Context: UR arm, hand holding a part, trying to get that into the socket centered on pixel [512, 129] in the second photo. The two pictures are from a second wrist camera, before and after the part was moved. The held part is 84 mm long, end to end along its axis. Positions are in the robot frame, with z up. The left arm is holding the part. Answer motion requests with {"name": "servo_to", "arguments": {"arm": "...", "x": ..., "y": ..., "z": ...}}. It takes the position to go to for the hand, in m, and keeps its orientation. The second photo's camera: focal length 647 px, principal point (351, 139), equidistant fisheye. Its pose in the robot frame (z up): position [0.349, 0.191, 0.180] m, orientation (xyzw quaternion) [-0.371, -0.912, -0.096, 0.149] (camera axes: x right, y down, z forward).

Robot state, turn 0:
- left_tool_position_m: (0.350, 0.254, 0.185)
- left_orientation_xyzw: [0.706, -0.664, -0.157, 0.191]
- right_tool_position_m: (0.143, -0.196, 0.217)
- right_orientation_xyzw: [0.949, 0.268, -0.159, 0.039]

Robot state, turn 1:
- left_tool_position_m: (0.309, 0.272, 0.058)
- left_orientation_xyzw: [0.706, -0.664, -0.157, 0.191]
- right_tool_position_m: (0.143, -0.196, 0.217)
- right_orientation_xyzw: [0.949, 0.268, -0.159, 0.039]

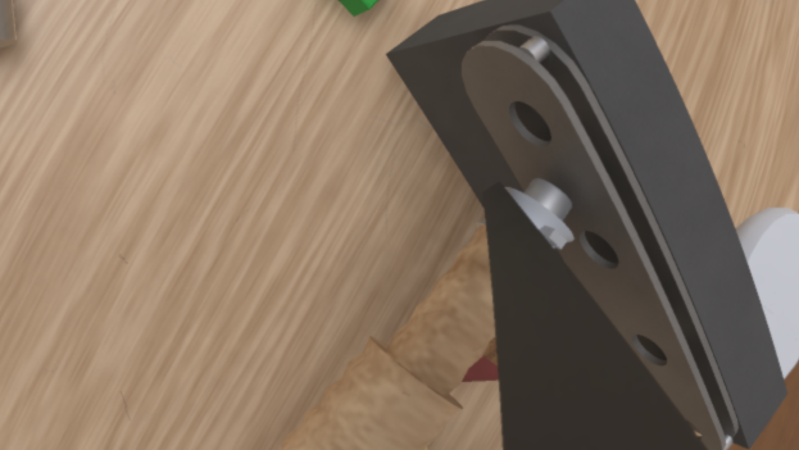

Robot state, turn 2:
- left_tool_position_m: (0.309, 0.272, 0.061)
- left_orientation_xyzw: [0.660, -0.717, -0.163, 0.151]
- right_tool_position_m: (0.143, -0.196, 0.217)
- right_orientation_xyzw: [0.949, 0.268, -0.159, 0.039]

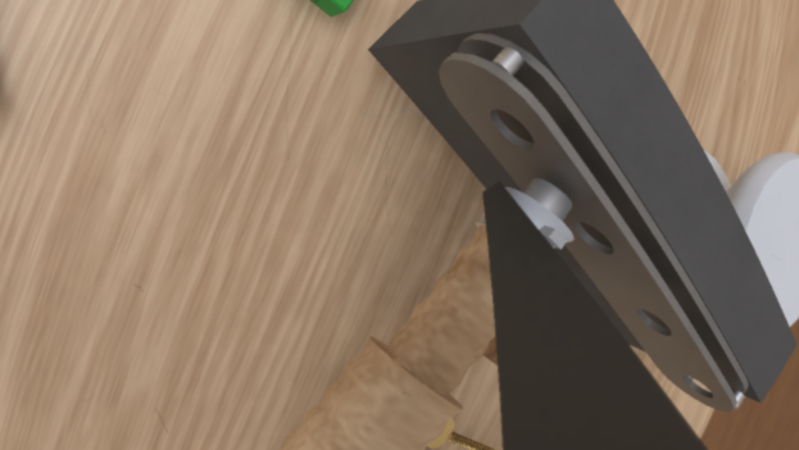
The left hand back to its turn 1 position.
{"name": "servo_to", "arguments": {"arm": "left", "x": 0.309, "y": 0.272, "z": 0.058}}
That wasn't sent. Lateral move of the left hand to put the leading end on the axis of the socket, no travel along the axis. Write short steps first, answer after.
Now at (0.309, 0.272, 0.061)
Move by (0.000, -0.019, 0.000)
x: 0.309 + 0.000 = 0.309
y: 0.272 - 0.019 = 0.253
z: 0.061 + 0.000 = 0.061
=> {"name": "servo_to", "arguments": {"arm": "left", "x": 0.309, "y": 0.253, "z": 0.061}}
